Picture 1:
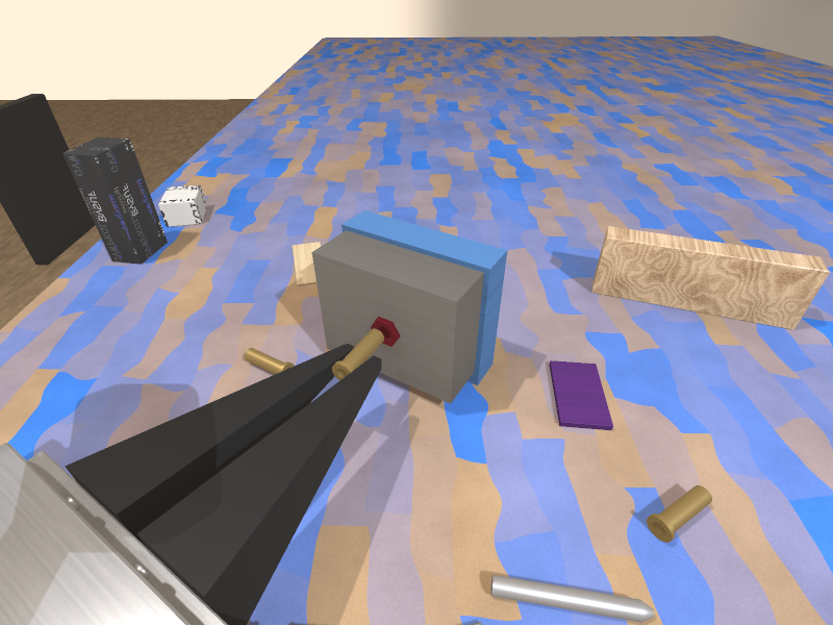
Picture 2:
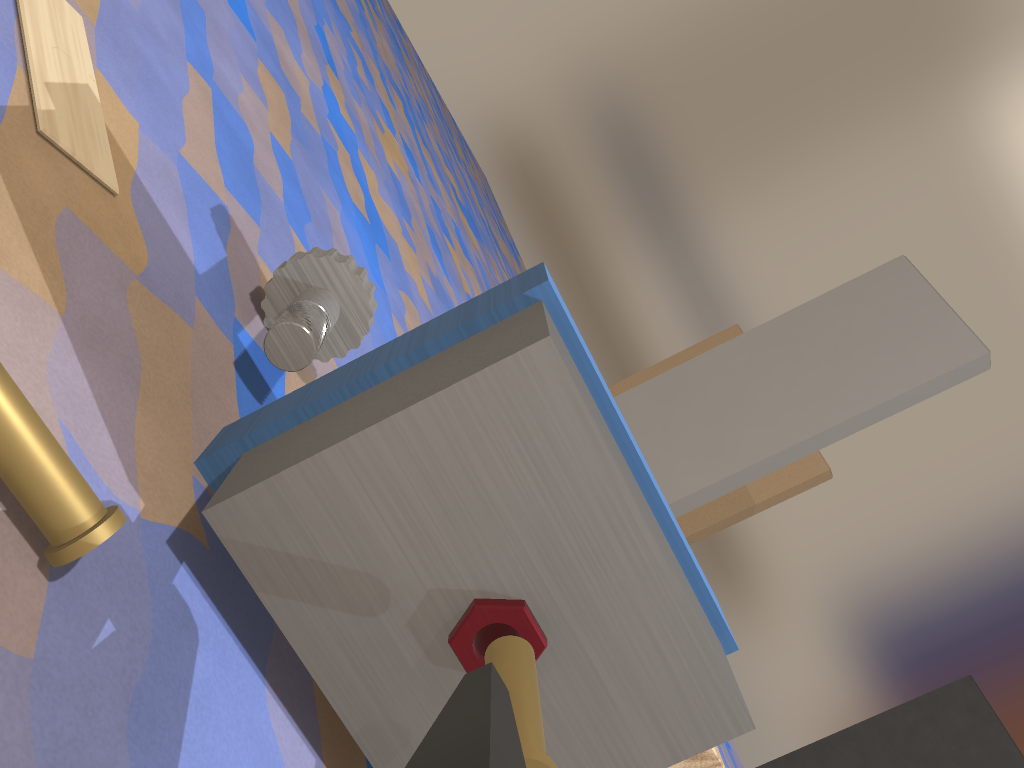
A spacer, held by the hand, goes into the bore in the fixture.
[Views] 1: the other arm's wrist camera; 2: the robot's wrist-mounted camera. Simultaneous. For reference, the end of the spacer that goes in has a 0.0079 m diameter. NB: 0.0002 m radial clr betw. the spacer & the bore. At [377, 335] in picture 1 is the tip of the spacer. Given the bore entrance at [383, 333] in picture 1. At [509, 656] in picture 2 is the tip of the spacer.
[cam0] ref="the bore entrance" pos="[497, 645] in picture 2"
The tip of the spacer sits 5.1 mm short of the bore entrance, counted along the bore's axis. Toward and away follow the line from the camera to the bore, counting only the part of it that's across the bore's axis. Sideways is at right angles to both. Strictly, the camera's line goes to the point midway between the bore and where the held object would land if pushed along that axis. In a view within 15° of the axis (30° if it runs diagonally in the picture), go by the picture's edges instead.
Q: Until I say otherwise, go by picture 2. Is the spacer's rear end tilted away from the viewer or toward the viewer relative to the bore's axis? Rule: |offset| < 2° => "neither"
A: away
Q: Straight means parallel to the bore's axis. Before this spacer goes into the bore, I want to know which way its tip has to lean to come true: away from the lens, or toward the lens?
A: Away from the lens
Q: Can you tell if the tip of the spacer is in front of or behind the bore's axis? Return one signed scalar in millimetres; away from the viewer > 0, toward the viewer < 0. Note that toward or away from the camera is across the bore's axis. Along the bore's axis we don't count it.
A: -1.1
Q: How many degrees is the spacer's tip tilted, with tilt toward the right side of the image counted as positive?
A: -1.9°
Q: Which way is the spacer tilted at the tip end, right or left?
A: Left
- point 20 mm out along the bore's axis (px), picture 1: [358, 357]
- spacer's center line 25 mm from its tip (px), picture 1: [346, 368]
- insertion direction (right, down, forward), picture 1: [0.52, -0.52, 0.68]
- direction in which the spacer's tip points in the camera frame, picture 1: [0.46, -0.54, 0.71]
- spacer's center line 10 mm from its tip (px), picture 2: [512, 698]
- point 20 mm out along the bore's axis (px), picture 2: [497, 721]
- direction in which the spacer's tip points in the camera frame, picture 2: [-0.05, -0.34, 0.94]
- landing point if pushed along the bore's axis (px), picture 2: [509, 639]
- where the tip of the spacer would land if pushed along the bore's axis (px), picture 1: [383, 329]
